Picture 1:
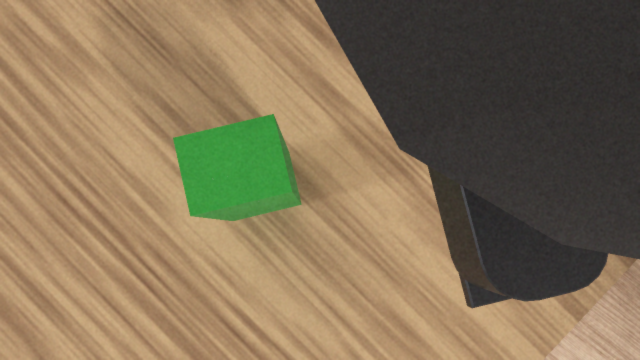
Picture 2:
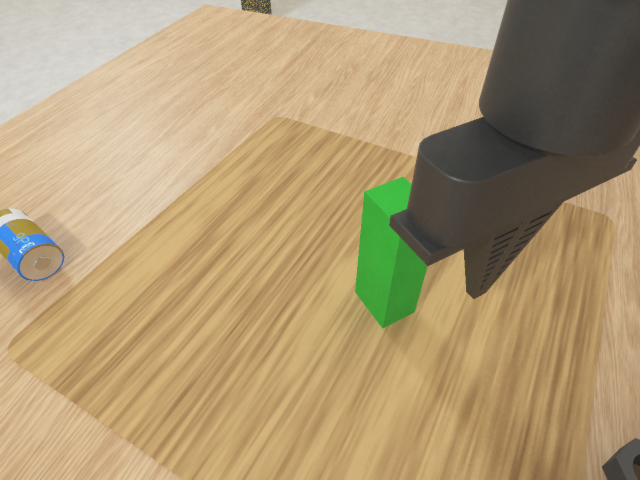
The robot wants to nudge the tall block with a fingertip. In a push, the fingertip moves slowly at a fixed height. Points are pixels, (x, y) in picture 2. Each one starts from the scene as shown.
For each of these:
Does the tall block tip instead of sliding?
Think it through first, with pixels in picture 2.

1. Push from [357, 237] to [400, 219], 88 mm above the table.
Center of mass: [392, 258]
The push is 88 mm up, and the edge of the base is 14 mm past the center of mass.
Tipping takes table friction over about 0.2, and most tables have more.
Answer: Yes.

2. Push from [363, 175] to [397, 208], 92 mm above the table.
Center of mass: [392, 258]
The push is 92 mm up, and the edge of the base is 18 mm past the center of mass.
Tipping takes table friction over about 0.2, and most tables have more.
Answer: Yes.
